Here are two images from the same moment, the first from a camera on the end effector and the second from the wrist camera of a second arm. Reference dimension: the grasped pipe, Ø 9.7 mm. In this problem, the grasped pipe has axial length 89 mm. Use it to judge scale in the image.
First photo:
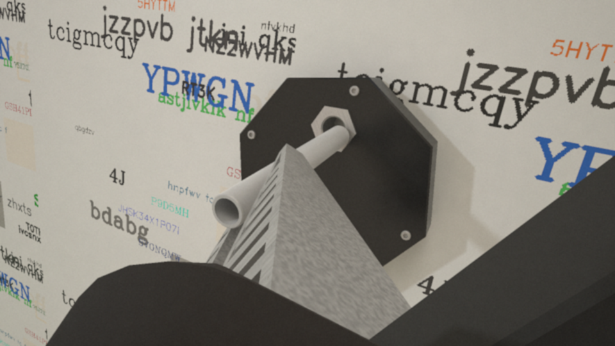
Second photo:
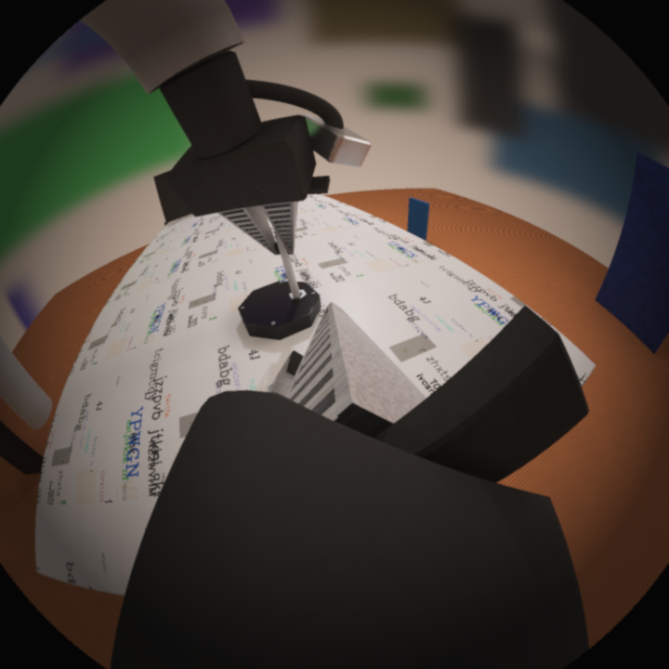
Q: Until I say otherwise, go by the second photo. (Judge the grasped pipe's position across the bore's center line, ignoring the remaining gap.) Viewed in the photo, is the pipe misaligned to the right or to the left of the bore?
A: Left
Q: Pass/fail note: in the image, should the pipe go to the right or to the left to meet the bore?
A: To the right
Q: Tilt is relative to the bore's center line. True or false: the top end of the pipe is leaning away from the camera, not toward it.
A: False
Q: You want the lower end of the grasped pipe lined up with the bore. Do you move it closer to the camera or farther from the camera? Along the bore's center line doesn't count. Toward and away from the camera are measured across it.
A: farther
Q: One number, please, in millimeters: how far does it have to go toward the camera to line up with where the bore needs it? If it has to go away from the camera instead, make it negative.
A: -4.5 mm
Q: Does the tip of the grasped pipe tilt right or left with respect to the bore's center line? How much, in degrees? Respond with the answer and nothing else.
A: 5° right
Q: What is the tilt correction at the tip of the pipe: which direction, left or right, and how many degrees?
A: Left, 5°
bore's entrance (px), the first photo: (332, 129)
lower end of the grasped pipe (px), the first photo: (339, 136)
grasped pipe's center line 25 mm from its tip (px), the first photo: (319, 149)
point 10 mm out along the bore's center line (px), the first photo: (324, 131)
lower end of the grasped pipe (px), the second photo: (296, 295)
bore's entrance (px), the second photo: (297, 294)
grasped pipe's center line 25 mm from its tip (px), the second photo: (291, 278)
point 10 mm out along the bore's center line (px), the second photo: (296, 287)
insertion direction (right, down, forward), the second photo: [0.07, 0.74, 0.66]
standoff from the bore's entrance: 1.7 mm
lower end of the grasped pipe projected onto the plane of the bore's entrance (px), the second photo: (296, 296)
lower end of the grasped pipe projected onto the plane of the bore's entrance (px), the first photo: (340, 135)
